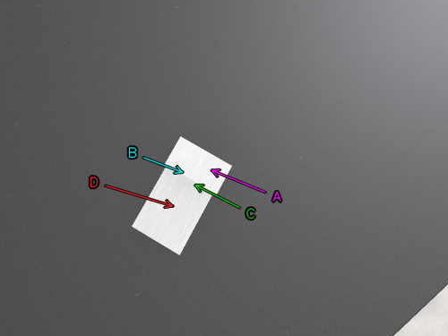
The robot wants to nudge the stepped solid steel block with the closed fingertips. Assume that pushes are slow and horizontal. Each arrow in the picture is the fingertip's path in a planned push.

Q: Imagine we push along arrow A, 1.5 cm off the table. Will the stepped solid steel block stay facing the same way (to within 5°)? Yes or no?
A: No
